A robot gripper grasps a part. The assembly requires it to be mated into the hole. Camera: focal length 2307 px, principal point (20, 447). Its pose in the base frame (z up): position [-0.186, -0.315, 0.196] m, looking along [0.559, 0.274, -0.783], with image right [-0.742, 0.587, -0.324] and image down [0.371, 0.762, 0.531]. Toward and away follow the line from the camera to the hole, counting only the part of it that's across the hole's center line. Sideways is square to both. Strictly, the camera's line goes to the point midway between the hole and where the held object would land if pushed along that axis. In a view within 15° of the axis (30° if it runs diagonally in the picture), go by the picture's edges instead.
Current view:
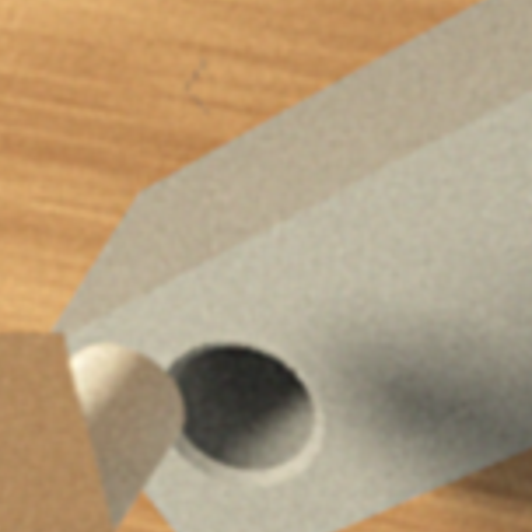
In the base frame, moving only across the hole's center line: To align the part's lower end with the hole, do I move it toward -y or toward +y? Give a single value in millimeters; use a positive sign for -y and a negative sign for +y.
-13
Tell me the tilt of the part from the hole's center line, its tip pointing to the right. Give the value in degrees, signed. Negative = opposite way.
+3.9
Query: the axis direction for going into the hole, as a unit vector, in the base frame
[0.00, 0.00, -1.00]
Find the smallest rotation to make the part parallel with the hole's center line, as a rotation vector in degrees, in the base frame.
[-3, -3, 0]
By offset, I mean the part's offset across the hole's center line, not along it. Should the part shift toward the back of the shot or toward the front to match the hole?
Toward the back
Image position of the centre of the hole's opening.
(239, 415)
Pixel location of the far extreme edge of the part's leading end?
(99, 448)
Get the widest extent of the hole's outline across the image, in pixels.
148 px
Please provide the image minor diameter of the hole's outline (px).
120 px
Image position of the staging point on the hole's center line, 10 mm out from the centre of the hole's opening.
(209, 477)
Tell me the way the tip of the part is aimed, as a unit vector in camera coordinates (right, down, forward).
[0.39, -0.52, 0.76]
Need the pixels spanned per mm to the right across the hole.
11.6
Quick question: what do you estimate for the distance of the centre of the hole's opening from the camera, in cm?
20.1 cm
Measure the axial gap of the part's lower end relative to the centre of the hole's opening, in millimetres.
20 mm
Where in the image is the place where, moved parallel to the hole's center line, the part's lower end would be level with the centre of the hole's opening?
(191, 278)
